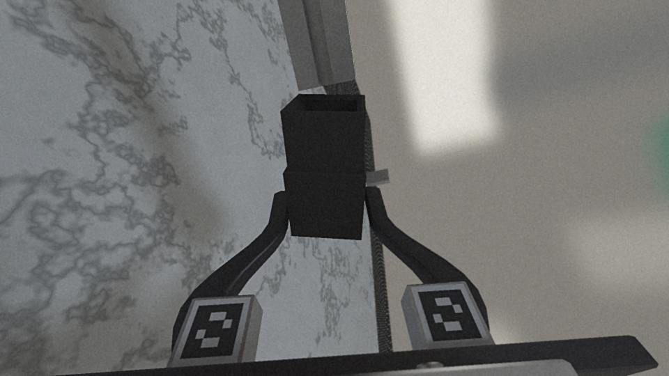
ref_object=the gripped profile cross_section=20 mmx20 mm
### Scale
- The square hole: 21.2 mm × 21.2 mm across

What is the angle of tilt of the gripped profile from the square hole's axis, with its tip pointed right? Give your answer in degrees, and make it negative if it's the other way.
10
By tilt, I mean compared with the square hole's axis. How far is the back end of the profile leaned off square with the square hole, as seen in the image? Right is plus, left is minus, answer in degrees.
-10°
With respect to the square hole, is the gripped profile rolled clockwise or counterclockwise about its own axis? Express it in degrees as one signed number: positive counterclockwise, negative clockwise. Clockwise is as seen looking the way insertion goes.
0
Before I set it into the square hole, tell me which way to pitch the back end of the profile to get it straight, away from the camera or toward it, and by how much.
Toward the camera by 9°
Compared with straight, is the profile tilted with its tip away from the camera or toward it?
It's tilted with its tip toward the camera.
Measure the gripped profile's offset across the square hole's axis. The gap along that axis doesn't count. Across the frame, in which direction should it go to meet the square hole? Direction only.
left
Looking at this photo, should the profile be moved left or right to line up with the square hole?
It should be moved left.
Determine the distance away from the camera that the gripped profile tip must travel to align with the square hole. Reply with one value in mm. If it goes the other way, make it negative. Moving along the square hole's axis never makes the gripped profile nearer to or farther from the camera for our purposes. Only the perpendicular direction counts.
-8.1
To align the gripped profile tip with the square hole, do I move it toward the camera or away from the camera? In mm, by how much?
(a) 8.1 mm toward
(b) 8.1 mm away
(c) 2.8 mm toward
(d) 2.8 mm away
a
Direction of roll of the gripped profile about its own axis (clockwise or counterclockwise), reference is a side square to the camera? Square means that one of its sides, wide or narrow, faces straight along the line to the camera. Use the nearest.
clockwise
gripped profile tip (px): (330, 84)
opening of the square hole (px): (327, 102)
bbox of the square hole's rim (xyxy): [291, 95, 357, 110]
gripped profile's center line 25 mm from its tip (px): (315, 4)
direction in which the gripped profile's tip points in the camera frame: [0.19, 0.90, 0.41]
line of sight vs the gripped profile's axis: 90°
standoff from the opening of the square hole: 4.5 mm
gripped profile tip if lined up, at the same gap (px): (327, 88)
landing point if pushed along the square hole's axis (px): (330, 97)
